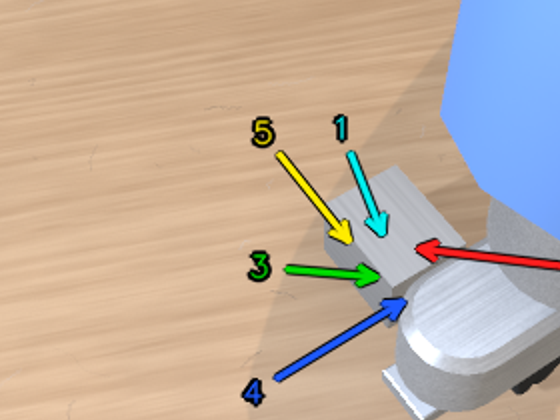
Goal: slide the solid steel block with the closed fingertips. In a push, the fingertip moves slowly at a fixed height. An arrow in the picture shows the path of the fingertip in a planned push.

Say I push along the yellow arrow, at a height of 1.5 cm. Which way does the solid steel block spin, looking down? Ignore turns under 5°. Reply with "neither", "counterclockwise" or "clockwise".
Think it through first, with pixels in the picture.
The push goes from (279, 154) to (348, 240).
In the picture, it goes mostly down.
The center of mass is at (391, 246).
The push's line passes left of the center of mass.
Pushing down, left of the center of mass, turns it counterclockwise.
Answer: counterclockwise
